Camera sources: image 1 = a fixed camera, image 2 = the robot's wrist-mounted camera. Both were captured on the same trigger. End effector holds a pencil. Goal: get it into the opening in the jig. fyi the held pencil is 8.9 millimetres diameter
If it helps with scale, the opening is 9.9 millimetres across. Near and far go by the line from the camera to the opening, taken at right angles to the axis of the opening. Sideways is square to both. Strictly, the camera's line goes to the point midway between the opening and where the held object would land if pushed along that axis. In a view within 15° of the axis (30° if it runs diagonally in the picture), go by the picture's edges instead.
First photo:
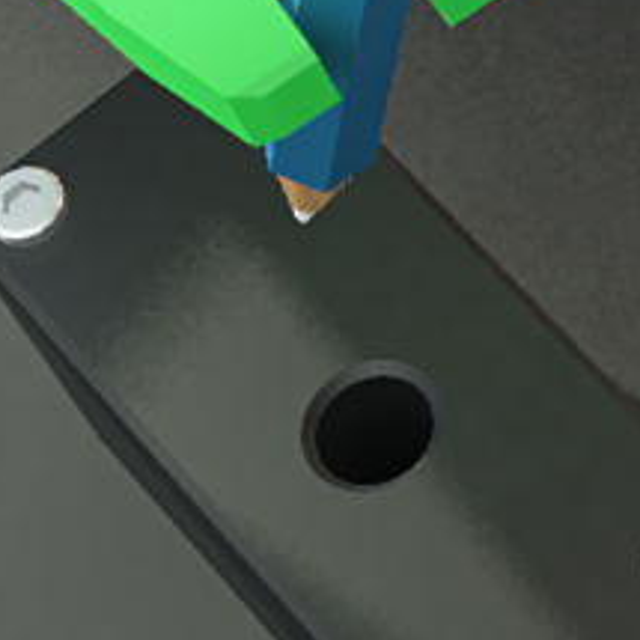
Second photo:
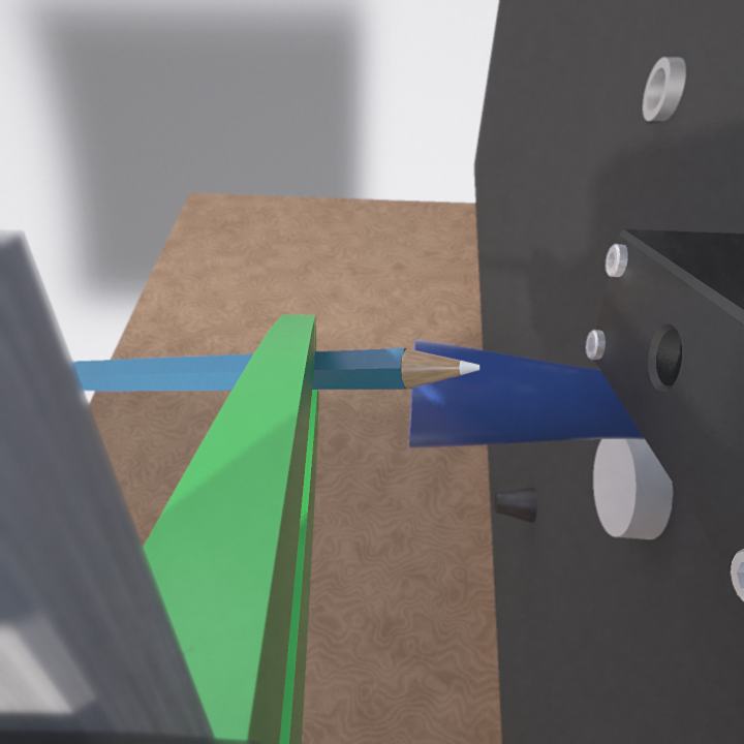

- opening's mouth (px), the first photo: (372, 425)
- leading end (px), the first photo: (303, 216)
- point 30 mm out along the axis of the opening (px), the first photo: (277, 260)
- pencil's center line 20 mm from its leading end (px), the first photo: (325, 102)
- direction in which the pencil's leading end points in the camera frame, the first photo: [-0.26, 0.52, 0.82]
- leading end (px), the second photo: (479, 367)
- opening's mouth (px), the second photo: (663, 357)
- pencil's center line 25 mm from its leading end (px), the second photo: (354, 370)
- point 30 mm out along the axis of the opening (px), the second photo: (489, 348)
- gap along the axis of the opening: 31.4 mm
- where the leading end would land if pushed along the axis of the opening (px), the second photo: (659, 377)
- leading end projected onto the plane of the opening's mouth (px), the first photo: (400, 391)

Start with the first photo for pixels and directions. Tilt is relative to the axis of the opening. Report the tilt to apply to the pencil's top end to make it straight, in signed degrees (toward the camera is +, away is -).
-12°

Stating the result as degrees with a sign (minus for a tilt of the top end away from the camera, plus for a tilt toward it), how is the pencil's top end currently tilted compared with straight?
+12°

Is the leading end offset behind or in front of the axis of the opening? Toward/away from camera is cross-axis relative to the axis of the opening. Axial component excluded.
behind

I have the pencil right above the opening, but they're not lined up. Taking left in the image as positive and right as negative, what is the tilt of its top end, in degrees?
-15°

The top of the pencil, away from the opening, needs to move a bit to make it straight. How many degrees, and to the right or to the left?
15° to the left

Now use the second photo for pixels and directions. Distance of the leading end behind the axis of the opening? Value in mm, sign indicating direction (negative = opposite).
0.9

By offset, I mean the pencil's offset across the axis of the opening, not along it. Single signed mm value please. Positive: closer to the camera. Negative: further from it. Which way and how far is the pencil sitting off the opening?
-0.9
